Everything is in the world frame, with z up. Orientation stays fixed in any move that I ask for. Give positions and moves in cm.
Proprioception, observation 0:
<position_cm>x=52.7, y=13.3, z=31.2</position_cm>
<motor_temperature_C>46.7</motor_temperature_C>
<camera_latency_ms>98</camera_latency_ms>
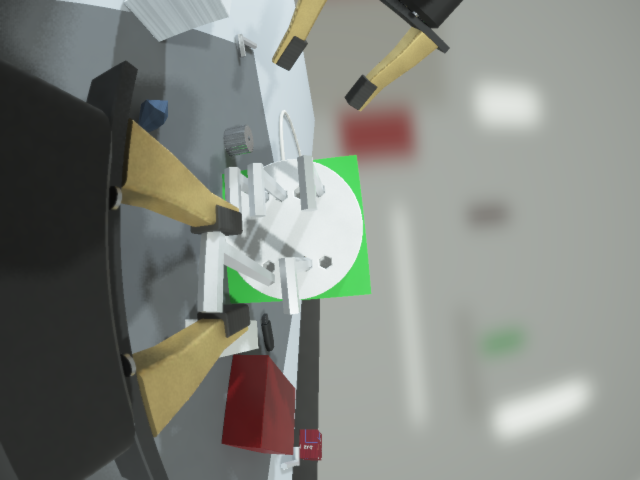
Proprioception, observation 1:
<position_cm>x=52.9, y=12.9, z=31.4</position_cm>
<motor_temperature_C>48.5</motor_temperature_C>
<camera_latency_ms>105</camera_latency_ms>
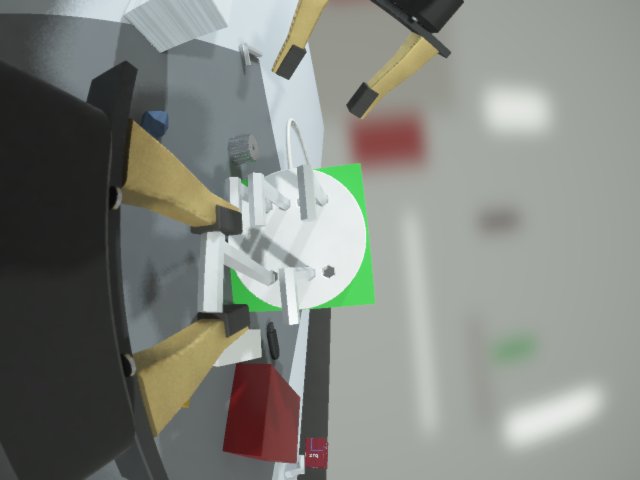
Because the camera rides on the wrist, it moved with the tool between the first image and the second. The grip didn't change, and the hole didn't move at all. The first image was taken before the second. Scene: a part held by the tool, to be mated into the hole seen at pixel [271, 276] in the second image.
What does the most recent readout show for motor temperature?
48.5 C
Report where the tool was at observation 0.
x=52.7, y=13.3, z=31.2
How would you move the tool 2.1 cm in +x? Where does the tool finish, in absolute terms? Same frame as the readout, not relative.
x=55.0, y=12.9, z=31.4
